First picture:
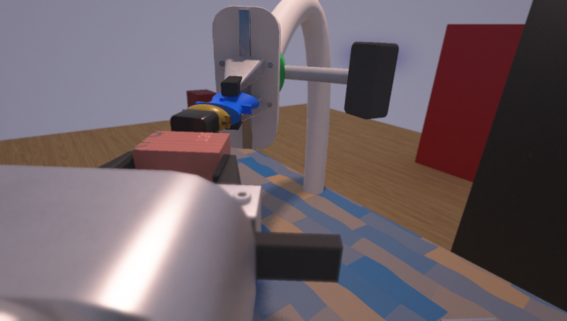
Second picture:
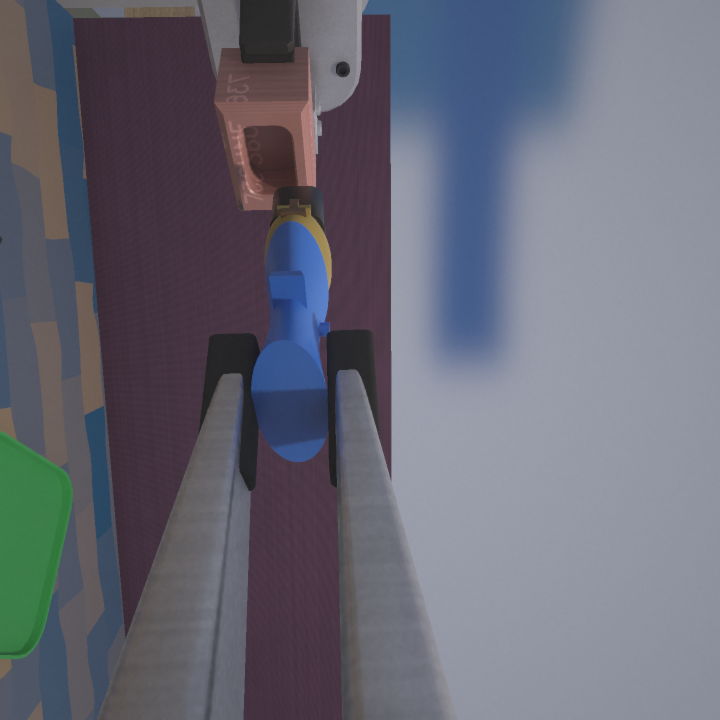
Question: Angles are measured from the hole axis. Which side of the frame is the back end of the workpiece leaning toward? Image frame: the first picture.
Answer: Right
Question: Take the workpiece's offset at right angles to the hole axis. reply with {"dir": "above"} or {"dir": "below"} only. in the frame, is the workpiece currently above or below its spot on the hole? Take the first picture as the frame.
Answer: {"dir": "above"}
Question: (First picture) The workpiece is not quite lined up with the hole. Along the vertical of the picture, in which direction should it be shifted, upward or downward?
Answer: Downward
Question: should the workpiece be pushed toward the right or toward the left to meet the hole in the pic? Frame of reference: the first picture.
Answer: toward the right
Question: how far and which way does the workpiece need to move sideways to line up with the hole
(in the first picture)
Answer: 7 mm right
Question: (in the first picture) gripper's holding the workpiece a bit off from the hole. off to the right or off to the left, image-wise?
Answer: to the left
